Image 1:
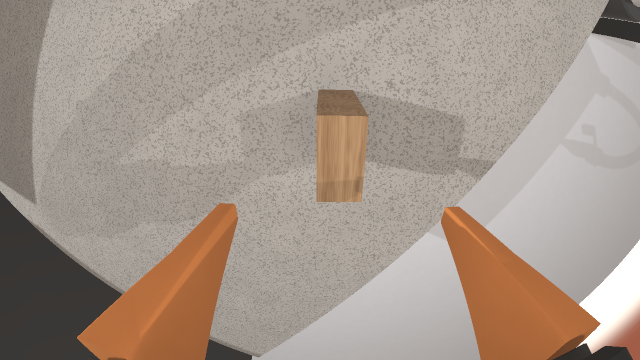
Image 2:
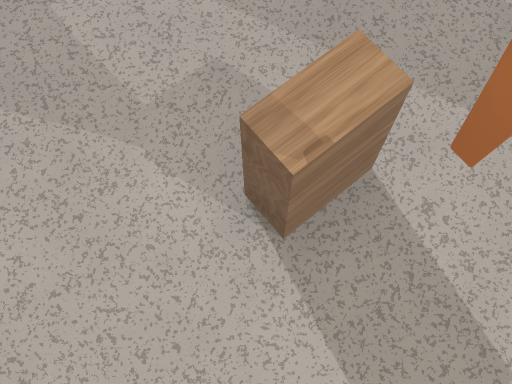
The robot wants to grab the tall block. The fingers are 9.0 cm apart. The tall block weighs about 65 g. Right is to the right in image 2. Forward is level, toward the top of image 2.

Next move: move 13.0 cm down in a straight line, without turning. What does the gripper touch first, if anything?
The table
